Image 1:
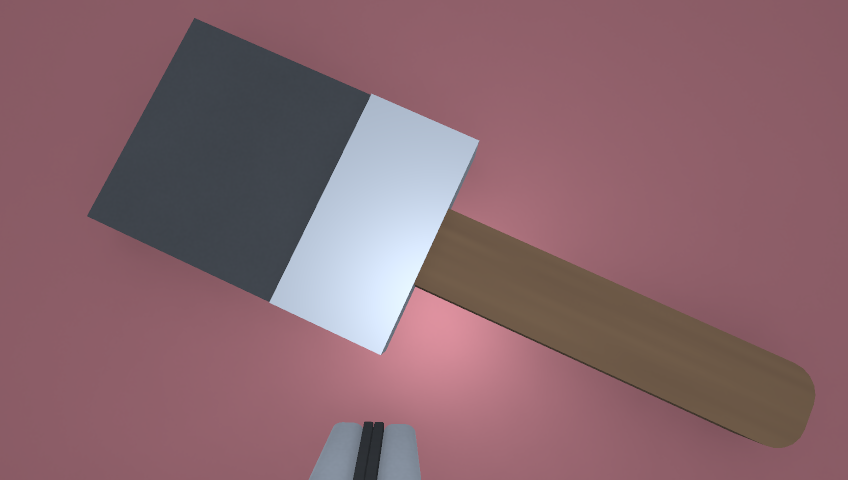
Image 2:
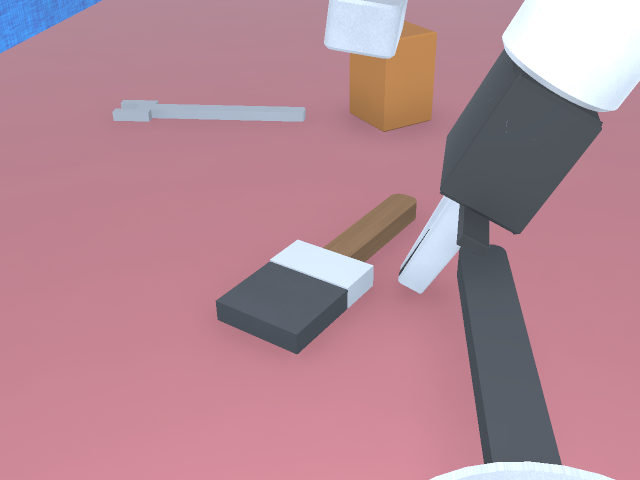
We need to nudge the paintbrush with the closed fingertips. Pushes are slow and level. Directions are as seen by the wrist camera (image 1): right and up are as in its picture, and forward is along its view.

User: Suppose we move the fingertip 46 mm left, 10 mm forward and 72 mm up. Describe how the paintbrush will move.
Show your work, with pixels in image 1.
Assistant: The push goes from [374, 449] to [179, 124].
In image 1, it goes mostly up.
The center of mass is at [399, 234].
The push's line passes left of the center of mass.
Pushing up, left of the center of mass, turns it clockwise.
Answer: It slides, and turns clockwise by about 20° (seen from above).
